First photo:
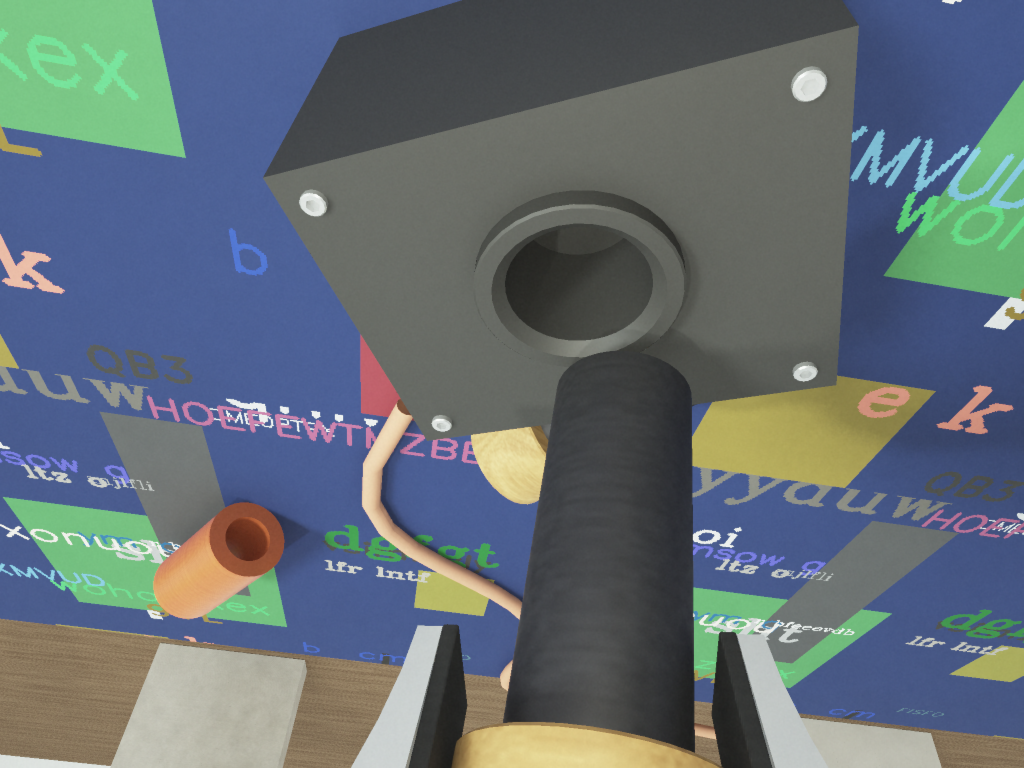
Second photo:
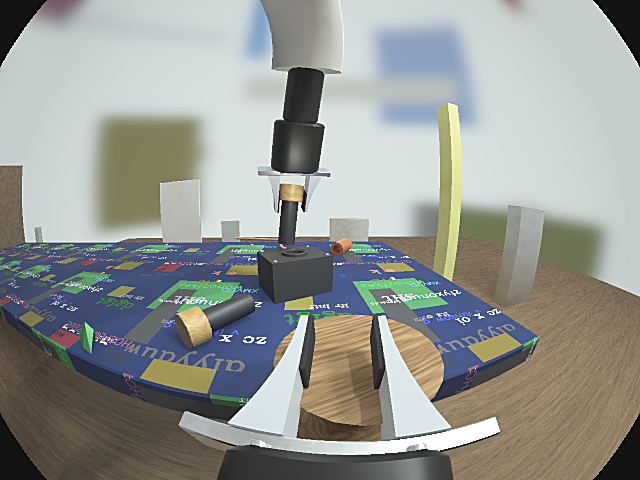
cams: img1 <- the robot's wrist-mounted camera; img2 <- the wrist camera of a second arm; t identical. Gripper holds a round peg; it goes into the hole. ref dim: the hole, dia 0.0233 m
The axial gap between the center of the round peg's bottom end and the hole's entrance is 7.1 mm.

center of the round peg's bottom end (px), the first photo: (623, 398)
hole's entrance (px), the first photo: (578, 296)
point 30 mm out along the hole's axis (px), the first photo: (578, 451)
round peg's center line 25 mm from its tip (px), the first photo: (612, 529)
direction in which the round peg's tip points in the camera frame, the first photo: [0.16, -0.74, 0.66]
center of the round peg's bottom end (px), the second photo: (286, 243)
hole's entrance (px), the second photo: (294, 250)
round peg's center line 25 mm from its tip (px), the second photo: (287, 224)
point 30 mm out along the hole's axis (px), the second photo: (294, 227)
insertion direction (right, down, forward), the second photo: [-0.01, 0.98, 0.19]
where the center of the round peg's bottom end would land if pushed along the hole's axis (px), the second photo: (286, 248)
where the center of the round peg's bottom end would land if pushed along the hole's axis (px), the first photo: (621, 367)
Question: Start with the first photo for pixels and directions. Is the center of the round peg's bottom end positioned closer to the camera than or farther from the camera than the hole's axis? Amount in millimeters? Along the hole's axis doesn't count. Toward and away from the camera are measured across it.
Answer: 16.5 mm farther
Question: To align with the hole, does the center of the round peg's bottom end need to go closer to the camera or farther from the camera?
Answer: closer
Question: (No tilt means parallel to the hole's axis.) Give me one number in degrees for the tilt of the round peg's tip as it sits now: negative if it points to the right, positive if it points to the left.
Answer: -5.8°
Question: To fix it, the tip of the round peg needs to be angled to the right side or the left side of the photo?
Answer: It needs to be angled to the left side.
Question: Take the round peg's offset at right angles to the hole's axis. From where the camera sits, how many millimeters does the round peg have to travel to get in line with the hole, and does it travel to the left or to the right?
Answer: 6.6 mm, to the left
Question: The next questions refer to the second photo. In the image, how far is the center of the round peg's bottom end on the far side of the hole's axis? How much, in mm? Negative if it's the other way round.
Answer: 14.5
